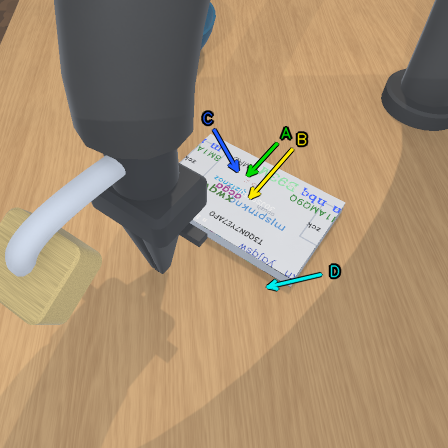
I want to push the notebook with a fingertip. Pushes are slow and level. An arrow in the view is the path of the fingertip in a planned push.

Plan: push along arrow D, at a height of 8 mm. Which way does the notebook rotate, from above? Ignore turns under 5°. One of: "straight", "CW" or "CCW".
CW
